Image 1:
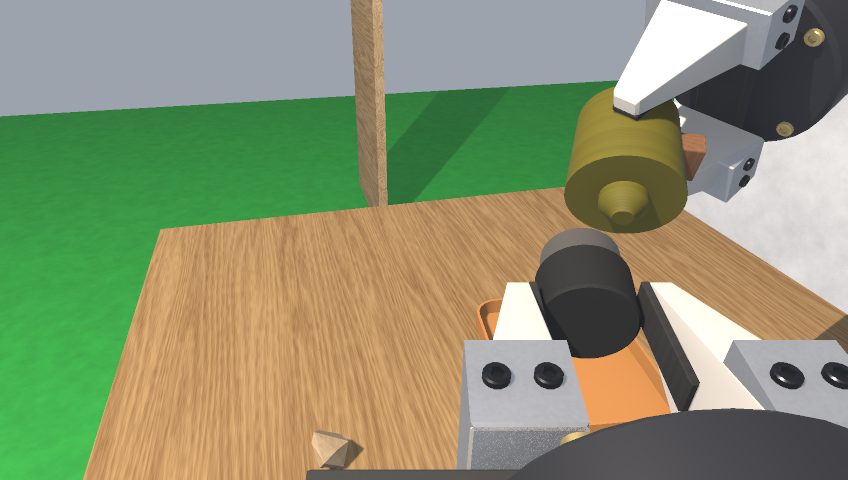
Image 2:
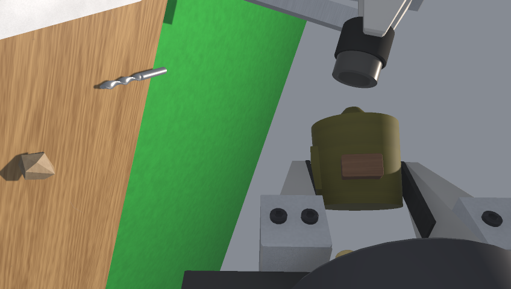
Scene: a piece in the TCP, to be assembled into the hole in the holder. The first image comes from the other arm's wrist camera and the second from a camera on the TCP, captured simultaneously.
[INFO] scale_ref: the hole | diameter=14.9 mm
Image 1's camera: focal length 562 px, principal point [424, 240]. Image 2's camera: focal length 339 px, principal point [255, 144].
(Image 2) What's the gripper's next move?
Swing the piece's tail end 18 degrees to the left and 6 degrees further from the camera, pivoting on its leading end. Move the piece 3 mm to the left and 13 mm further from the camera. Then slide it straight in.
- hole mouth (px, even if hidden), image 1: [579, 259]
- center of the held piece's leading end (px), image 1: [622, 218]
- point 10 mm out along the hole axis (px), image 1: [576, 237]
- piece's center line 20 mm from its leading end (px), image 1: [625, 166]
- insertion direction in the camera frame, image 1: [-0.15, 0.58, -0.80]
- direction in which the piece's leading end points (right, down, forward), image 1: [-0.24, 0.79, -0.57]
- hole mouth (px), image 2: [354, 79]
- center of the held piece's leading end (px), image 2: [352, 109]
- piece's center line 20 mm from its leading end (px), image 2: [355, 157]
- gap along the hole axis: 17 mm
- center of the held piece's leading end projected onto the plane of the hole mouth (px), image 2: [363, 69]
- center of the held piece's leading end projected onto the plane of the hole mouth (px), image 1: [632, 255]
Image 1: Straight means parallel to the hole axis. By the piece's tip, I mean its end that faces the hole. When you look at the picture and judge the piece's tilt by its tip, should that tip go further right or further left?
The tip should go further right.
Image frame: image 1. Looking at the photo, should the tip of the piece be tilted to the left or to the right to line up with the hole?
To the right.
